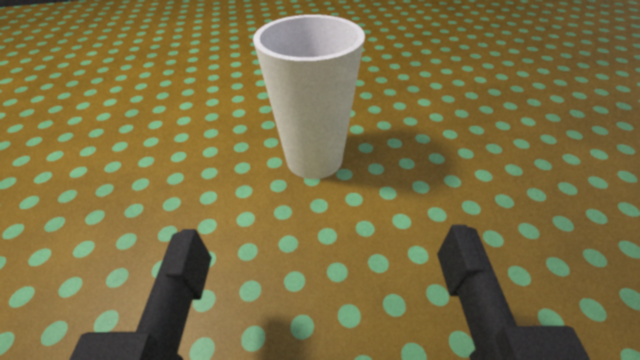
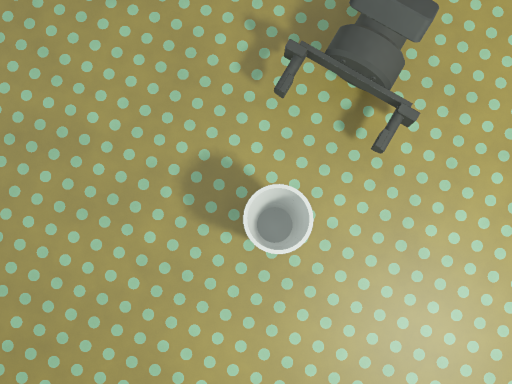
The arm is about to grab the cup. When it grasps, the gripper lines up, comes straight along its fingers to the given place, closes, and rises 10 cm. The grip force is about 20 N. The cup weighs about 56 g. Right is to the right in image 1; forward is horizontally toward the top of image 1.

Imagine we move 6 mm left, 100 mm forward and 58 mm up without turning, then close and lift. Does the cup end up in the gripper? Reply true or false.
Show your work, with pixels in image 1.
Open fingertips: (209, 15) and (408, 11)
Their height above the table: 115 mm
Way in: clear.
Between the pads: nothing. They close 6 mm to the side of it.
Answer: false
